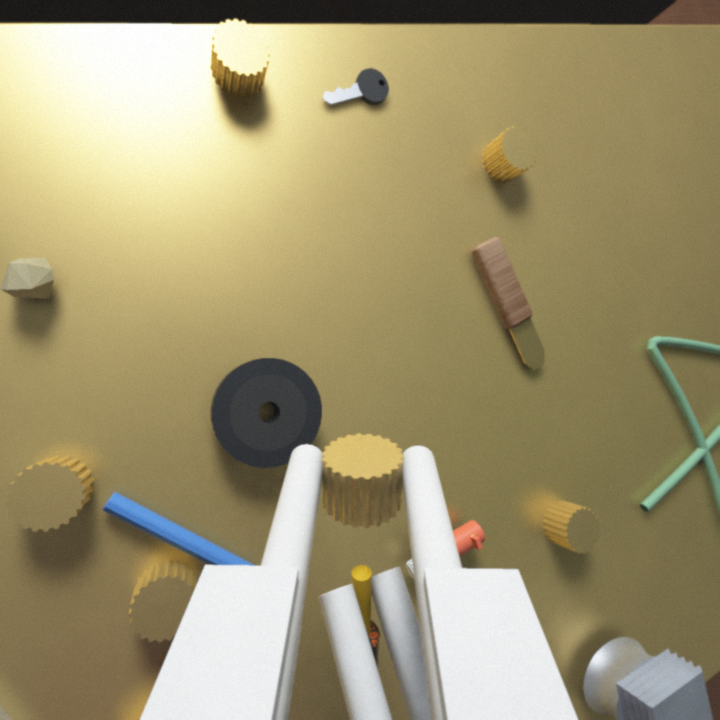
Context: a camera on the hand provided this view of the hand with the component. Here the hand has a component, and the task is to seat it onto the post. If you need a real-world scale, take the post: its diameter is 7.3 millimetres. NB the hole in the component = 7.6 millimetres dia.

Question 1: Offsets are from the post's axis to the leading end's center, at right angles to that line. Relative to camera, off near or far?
Far
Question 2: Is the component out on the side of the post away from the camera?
Yes
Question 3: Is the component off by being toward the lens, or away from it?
Away from the lens, 10.8 mm.
